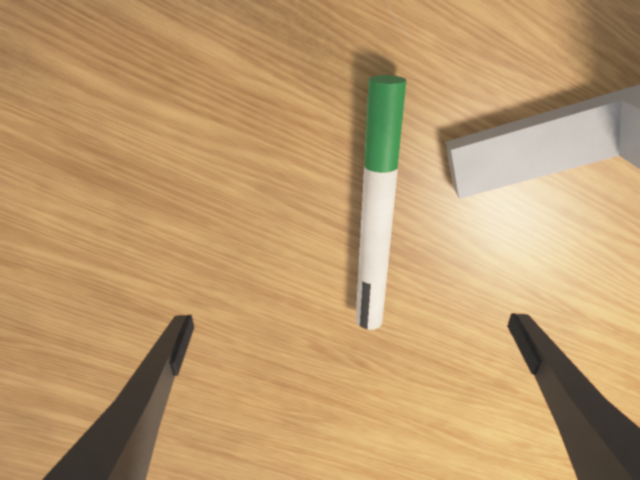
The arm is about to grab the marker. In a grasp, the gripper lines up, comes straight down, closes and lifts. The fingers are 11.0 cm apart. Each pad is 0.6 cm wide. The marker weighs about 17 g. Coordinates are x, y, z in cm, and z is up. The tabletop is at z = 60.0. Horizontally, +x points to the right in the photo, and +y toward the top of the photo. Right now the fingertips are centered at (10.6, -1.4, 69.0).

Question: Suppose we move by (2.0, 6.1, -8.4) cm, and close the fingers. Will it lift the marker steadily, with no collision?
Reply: Yes

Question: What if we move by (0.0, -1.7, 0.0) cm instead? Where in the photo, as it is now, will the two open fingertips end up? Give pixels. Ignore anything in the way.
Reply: (200, 354) and (497, 353)

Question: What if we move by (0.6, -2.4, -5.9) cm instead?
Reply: (242, 272) and (465, 271)

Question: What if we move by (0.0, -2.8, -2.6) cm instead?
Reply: (218, 326) and (471, 325)

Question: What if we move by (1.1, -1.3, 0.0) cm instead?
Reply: (227, 346) and (529, 344)

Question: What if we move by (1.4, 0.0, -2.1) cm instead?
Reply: (241, 283) and (523, 281)

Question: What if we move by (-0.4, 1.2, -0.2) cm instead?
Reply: (176, 288) and (501, 286)

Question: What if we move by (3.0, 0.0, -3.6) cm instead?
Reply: (285, 260) and (548, 259)

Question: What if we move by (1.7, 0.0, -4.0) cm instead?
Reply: (256, 255) and (515, 254)
